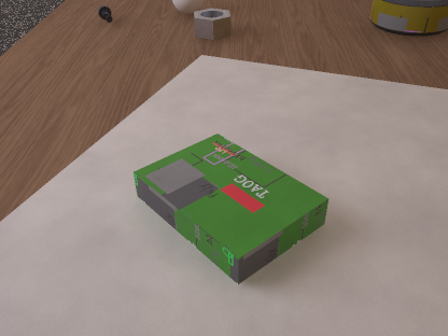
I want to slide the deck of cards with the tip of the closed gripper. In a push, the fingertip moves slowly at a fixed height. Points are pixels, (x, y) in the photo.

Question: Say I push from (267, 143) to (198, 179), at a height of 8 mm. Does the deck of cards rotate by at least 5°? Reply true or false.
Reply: true
